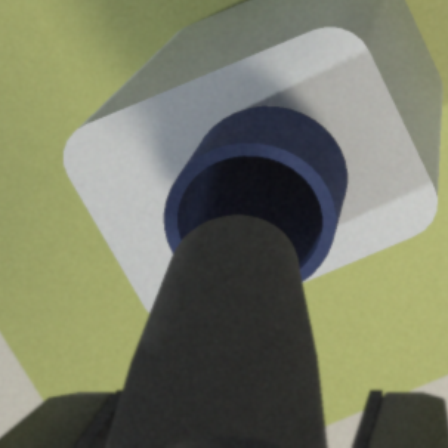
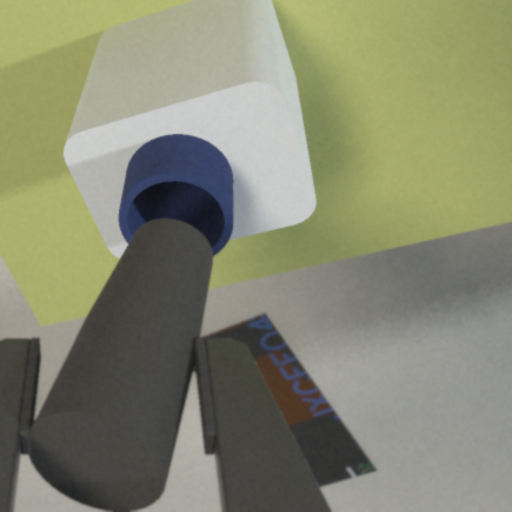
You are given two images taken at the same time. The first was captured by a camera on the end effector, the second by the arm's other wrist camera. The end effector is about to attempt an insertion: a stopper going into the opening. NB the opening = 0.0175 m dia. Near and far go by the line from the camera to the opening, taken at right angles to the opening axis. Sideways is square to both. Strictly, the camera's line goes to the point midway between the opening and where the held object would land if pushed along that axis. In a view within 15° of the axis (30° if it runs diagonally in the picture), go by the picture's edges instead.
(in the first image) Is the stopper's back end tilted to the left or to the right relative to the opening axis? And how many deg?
8° right

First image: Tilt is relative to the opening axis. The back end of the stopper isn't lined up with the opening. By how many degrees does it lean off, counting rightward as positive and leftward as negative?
+8°

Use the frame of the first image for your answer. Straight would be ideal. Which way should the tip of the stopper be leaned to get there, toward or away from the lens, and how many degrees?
Toward the lens, 4°

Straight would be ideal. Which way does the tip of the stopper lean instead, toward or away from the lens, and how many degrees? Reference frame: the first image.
Away from the lens, 4°

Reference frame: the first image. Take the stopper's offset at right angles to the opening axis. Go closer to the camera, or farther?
Closer.

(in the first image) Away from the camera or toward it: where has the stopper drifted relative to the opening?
Away from it

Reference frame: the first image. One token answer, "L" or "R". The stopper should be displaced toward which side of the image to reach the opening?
L

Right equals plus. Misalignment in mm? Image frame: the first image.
1 mm

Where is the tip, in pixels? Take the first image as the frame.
(234, 273)

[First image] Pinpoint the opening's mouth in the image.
(250, 221)

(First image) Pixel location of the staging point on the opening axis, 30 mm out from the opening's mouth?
(188, 360)

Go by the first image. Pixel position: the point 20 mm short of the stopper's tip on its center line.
(225, 371)

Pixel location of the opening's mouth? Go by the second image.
(175, 221)

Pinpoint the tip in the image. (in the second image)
(171, 253)

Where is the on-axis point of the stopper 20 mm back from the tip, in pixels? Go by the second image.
(141, 335)

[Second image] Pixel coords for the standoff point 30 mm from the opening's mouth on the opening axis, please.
(165, 341)

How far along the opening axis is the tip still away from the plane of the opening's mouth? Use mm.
11 mm

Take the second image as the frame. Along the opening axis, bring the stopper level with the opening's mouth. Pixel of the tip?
(175, 215)

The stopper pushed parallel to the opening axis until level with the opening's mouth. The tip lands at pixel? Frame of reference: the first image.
(252, 231)

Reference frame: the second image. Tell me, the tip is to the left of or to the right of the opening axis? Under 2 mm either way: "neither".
neither

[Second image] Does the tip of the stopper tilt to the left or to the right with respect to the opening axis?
Right

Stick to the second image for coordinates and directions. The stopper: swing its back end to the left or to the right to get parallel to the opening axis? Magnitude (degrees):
10° right

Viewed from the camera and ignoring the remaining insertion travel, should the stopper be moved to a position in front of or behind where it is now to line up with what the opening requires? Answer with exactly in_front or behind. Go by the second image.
behind

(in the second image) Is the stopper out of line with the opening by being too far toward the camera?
Yes
